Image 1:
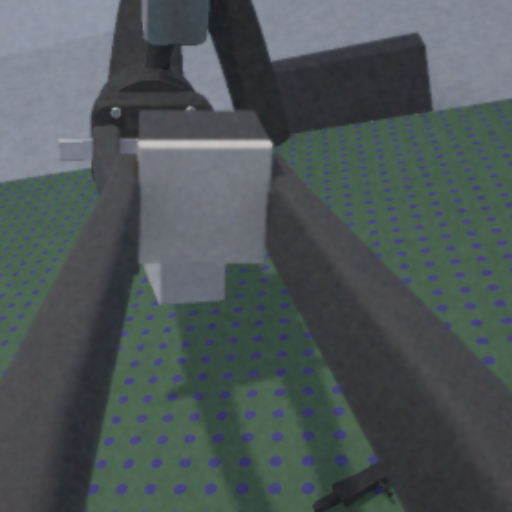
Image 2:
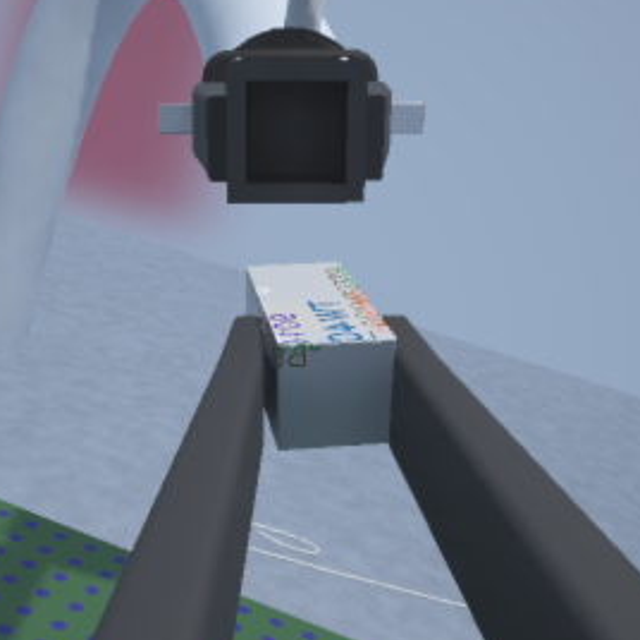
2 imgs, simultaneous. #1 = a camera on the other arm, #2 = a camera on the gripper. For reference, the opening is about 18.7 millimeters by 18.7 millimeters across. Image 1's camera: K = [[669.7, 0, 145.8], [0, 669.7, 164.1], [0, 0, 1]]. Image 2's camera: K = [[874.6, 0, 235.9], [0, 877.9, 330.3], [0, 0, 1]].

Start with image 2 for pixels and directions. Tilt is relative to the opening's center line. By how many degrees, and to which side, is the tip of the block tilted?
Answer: 9° to the left

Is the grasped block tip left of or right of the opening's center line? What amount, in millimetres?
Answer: 0.3 mm left

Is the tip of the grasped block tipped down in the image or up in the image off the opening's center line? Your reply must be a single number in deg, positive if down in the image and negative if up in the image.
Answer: -6

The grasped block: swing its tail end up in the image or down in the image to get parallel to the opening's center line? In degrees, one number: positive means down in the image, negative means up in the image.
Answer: -6

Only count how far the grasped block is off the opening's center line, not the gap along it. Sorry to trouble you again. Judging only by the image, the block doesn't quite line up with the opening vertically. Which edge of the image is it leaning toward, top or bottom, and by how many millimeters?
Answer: Bottom, 31.7 mm

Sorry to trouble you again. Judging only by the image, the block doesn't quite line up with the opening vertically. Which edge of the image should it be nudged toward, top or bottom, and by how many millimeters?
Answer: Top, 31.7 mm

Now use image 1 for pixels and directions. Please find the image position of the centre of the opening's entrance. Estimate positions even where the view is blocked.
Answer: (195, 164)

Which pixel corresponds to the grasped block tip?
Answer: (192, 271)

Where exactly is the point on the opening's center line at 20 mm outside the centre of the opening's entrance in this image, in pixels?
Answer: (190, 137)

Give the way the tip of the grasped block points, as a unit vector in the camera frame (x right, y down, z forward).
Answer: [0.16, 0.25, -0.96]

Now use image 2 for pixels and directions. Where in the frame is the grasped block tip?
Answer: (291, 308)

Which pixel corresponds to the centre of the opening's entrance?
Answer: (296, 133)

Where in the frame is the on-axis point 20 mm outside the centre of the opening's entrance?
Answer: (298, 139)

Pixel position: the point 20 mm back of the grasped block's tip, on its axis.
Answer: (312, 349)

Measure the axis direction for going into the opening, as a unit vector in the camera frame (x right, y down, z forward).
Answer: [0.05, -0.27, 0.96]

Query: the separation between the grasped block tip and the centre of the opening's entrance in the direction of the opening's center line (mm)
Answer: 6.0

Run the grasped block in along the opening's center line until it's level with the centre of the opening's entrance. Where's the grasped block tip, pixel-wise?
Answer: (291, 300)

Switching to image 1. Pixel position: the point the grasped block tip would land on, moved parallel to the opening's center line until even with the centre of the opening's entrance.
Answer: (194, 284)

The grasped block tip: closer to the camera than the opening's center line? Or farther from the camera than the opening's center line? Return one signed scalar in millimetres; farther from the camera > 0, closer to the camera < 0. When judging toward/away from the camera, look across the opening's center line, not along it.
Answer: +31.4

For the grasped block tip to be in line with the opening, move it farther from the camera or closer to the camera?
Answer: closer

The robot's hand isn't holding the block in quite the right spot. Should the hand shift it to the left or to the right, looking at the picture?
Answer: It should shift it to the right.

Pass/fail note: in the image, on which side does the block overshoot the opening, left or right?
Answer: Left
